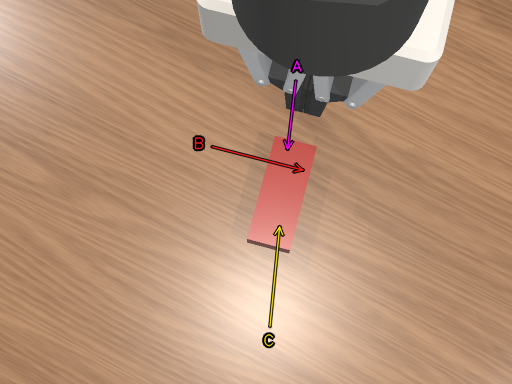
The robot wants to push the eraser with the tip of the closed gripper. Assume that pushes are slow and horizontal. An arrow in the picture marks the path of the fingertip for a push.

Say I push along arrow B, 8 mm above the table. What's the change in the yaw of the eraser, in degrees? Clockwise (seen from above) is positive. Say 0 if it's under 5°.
48
